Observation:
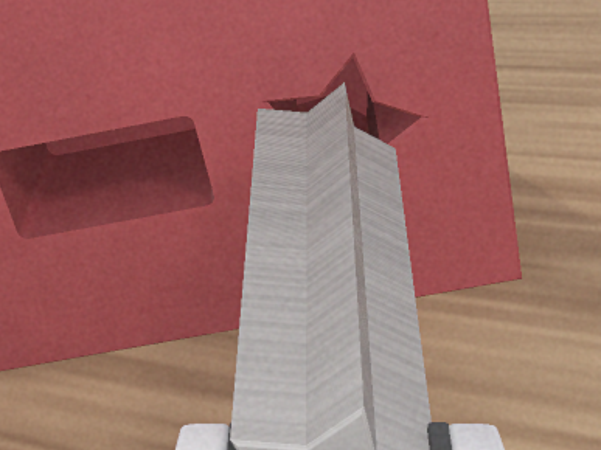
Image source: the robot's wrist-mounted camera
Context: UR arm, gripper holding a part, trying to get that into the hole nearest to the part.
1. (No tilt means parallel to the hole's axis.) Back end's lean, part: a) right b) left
b

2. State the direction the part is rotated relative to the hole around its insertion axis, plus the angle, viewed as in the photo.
clockwise, 11°

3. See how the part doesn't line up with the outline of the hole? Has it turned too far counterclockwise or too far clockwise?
clockwise

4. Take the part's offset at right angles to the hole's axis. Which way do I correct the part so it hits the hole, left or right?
right

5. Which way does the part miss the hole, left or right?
left

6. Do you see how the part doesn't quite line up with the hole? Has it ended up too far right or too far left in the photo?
It's ended up too far left.

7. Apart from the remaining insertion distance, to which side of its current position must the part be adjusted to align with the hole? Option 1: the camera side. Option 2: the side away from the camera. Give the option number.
2

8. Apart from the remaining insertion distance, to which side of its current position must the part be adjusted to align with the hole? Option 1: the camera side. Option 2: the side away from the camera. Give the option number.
2
